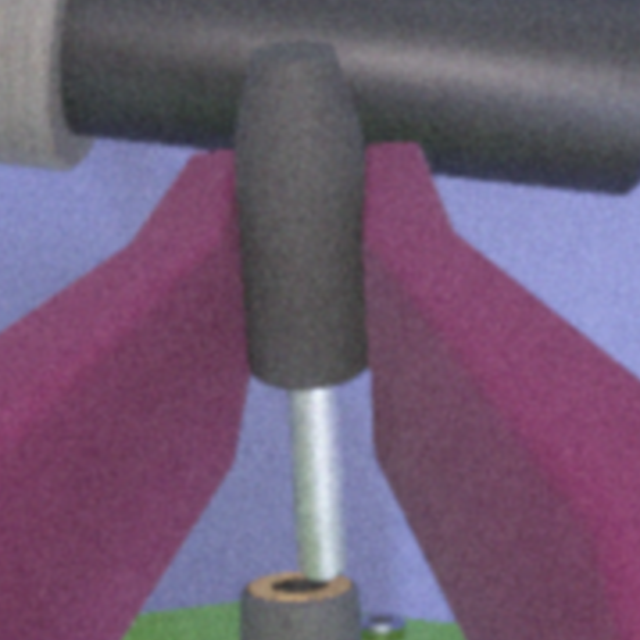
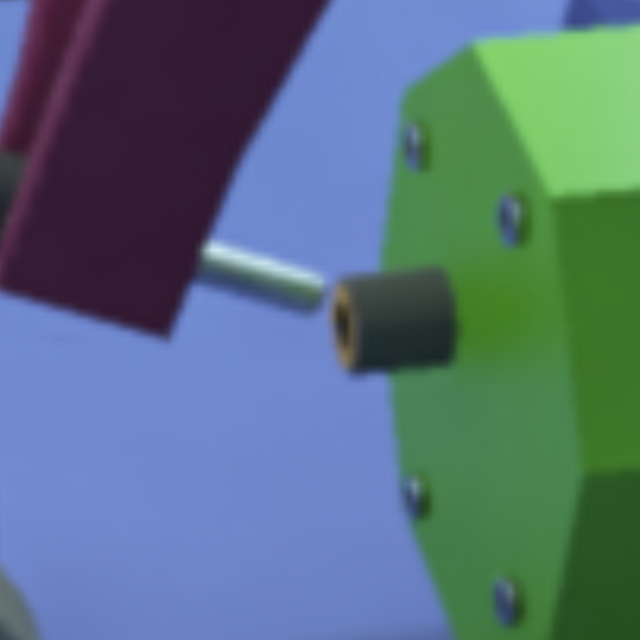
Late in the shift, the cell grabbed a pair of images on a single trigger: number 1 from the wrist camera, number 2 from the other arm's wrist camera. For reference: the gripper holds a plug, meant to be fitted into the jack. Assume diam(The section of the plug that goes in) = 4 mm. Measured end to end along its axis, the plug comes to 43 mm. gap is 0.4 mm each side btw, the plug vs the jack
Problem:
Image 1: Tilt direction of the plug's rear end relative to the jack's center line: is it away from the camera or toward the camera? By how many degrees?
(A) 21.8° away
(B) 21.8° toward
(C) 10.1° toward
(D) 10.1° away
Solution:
B

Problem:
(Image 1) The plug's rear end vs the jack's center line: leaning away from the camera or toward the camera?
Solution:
Toward

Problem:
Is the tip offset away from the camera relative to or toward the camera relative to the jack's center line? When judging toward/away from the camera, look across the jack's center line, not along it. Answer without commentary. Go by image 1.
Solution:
Toward

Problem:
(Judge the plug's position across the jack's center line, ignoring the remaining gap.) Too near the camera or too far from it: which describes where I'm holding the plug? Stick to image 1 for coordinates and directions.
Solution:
Too near the camera.

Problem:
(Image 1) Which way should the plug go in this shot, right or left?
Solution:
It should go left.

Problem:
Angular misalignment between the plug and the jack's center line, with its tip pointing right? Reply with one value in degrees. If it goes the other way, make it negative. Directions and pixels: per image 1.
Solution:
2.6

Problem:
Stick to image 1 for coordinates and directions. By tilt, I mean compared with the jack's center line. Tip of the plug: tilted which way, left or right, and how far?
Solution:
2.6° to the right

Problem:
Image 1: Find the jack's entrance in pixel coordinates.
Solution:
[299, 585]

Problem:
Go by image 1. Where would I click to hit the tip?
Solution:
[322, 569]

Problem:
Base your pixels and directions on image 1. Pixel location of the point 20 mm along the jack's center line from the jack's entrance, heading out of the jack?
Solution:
[297, 328]

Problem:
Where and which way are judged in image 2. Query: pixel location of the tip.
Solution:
[319, 298]

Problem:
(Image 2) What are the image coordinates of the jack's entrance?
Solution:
[343, 326]

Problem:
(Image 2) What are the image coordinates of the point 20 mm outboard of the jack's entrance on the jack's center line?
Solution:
[136, 346]

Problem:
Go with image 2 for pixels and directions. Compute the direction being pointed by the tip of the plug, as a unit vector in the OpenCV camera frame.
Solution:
[0.94, 0.25, 0.23]

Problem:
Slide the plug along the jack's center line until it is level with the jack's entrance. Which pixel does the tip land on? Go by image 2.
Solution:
[337, 296]

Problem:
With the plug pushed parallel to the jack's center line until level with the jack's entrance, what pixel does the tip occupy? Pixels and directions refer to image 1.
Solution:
[322, 593]
